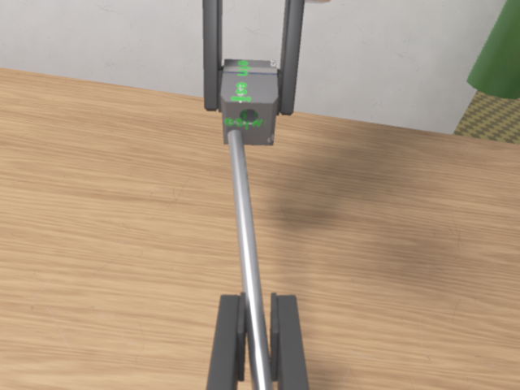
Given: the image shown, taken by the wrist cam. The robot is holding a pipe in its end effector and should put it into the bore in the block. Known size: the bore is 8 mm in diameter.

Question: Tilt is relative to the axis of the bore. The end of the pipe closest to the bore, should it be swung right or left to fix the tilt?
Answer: It should be swung right.
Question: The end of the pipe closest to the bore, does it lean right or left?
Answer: It leans left.
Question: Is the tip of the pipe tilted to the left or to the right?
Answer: The tip is tilted to the left.
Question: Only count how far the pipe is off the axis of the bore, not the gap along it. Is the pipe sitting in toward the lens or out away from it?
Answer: out
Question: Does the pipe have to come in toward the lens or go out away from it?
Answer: in
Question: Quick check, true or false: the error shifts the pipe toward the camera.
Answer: False
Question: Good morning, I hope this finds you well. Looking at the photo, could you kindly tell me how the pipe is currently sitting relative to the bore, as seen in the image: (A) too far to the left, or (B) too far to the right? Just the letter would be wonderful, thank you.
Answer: A
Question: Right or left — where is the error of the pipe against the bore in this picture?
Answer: Left
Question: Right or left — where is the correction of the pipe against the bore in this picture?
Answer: Right
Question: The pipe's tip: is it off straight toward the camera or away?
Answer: Toward, by 7.1°.
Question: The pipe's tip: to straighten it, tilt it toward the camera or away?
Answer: Away, by 7.1°.
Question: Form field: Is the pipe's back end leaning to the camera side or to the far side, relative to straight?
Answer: The back end leans 7.1° to the far side.
